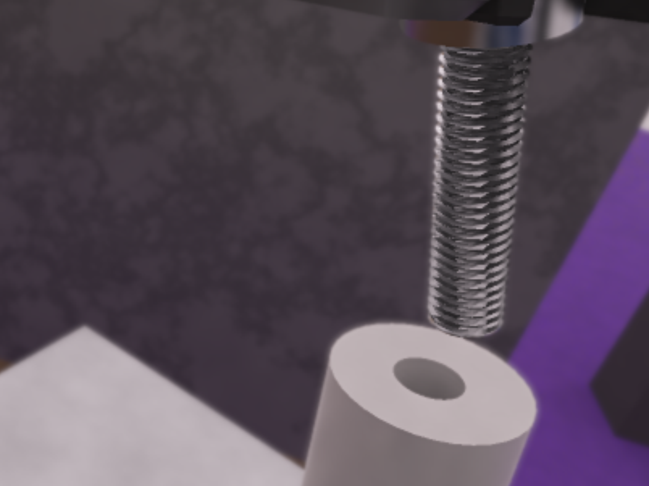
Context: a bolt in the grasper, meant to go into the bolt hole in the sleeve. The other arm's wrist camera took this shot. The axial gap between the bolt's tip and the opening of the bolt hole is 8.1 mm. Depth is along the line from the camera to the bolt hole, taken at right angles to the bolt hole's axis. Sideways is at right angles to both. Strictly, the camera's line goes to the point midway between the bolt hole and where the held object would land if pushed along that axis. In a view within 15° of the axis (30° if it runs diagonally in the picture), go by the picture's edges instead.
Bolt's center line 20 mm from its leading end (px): (484, 58)
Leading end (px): (464, 318)
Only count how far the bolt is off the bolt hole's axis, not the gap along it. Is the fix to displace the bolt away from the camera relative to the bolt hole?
Yes
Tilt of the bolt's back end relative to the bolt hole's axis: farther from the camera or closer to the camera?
Closer
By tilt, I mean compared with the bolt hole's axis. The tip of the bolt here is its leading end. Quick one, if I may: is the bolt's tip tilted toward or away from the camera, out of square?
Away
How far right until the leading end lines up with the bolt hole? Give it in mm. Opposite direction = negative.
-1.1
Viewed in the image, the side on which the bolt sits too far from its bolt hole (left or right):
Right
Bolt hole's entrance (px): (428, 378)
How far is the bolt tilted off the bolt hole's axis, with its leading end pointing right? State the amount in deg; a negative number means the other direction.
9
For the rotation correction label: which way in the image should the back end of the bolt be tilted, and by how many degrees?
Right, 9°
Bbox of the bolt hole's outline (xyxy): [393, 357, 465, 399]
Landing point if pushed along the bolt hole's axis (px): (437, 405)
